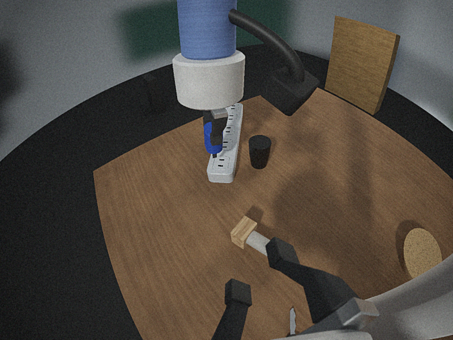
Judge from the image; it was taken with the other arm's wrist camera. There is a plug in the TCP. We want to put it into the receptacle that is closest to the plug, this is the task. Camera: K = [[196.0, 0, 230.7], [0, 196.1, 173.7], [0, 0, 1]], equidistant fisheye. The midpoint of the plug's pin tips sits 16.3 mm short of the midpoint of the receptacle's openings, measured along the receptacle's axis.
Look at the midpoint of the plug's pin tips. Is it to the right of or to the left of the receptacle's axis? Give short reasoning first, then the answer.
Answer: Leading end at [213, 154], receptacle at [221, 162]
Gap along the axis ≈ 16.3 mm
Pushed straight in, it lands at [214, 162]
Its miss has a component of 6.2 px to the left
Scale that way ≈ 0.66 px/mm
Offset = 6.2 / 0.66 = 9.4 mm
Final answer: left
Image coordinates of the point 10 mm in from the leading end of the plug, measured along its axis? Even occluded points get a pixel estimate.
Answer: [213, 149]
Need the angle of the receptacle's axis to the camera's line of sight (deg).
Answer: 45°
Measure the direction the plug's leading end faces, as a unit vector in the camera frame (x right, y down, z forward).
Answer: [-0.06, 0.58, 0.81]
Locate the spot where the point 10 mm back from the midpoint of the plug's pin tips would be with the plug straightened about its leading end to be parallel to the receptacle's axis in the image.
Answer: [212, 149]
